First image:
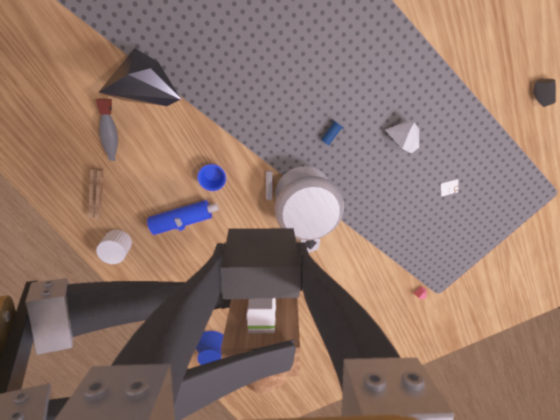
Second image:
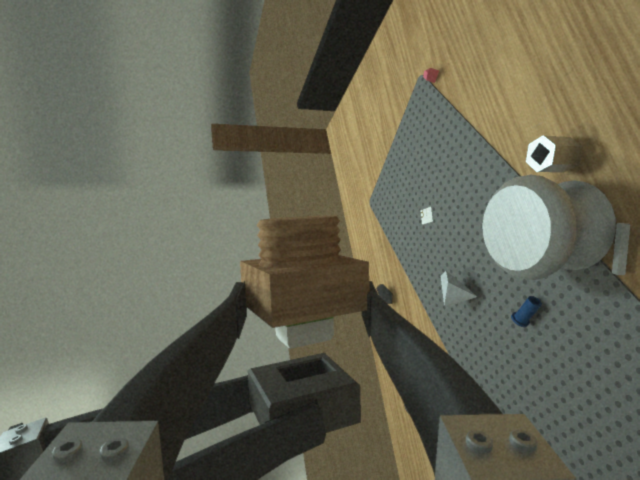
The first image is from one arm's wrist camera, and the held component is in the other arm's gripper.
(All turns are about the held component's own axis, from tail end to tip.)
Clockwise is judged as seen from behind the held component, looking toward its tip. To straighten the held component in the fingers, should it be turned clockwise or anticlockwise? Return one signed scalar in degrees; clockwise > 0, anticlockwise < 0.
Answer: 24
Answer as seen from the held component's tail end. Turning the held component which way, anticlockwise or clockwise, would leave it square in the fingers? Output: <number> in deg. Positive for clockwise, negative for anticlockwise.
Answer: 24
